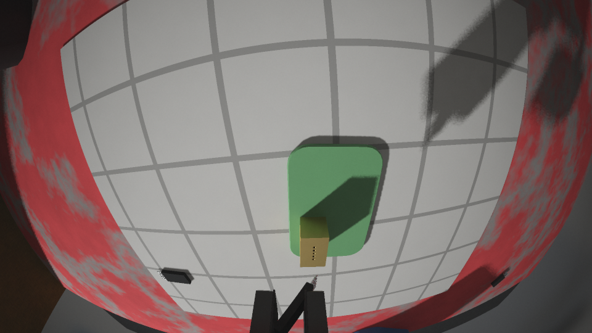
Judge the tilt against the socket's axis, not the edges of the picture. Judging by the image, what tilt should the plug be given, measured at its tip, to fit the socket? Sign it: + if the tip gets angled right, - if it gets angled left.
-32°
